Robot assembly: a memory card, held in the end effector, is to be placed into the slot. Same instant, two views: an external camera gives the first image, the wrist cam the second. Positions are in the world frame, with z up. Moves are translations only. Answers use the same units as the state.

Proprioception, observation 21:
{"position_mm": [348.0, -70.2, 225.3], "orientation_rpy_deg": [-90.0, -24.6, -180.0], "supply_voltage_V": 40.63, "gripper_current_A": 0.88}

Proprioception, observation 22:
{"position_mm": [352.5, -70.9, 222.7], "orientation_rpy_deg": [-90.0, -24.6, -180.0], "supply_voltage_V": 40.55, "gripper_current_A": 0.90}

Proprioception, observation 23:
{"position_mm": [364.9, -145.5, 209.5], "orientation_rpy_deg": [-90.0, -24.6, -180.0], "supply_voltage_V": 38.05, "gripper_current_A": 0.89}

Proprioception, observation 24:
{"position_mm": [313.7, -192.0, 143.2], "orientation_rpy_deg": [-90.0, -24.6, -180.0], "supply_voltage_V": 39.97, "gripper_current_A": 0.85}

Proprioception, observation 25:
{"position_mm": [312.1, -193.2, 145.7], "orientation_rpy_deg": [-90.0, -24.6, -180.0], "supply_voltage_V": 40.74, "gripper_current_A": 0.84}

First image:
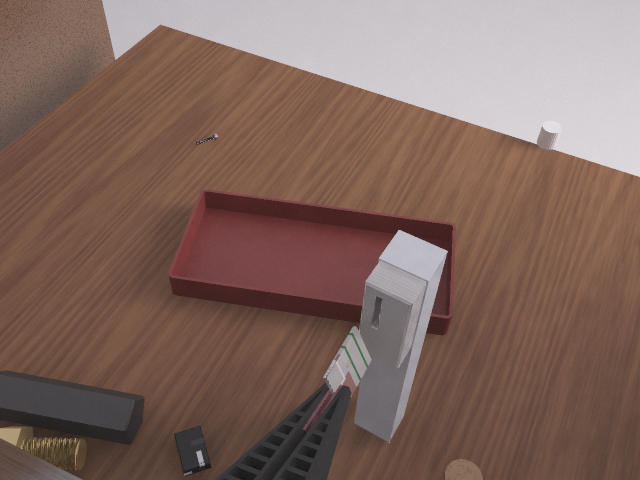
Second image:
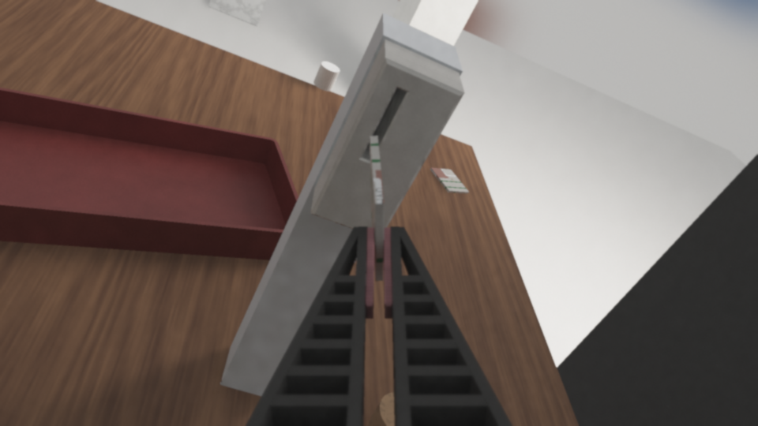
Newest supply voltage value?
40.74 V
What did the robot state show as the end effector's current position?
[312.1, -193.2, 145.7]
